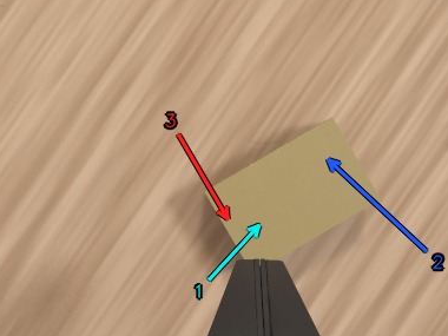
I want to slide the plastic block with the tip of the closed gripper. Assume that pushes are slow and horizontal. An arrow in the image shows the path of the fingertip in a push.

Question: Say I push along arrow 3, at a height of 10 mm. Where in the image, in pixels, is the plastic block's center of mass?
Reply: (289, 194)

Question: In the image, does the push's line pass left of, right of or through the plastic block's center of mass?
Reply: Left of it

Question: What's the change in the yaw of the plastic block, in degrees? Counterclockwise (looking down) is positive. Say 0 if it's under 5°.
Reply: 35
